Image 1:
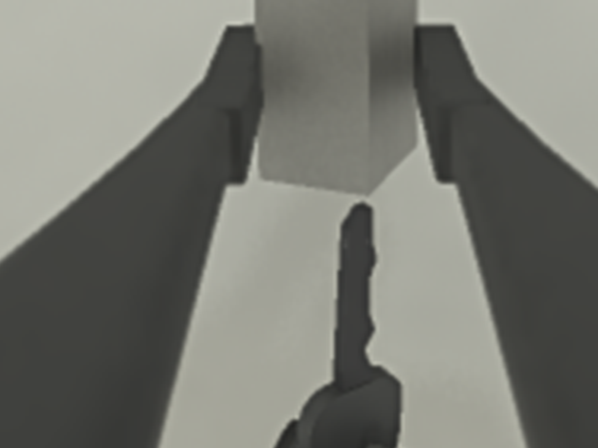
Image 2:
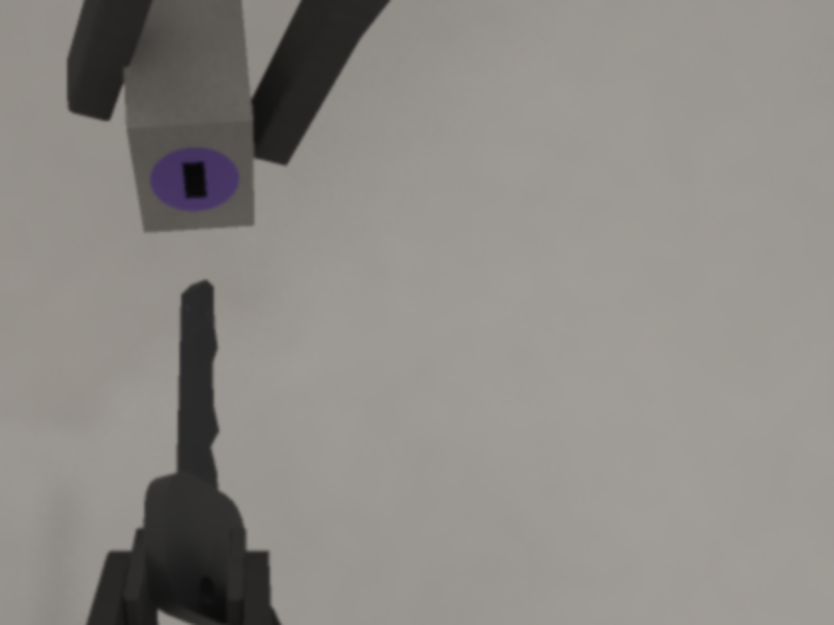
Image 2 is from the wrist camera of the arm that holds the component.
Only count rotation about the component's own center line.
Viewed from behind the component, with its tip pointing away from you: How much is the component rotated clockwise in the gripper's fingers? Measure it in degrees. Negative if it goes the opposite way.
-31.0
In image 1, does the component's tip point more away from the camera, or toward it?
toward
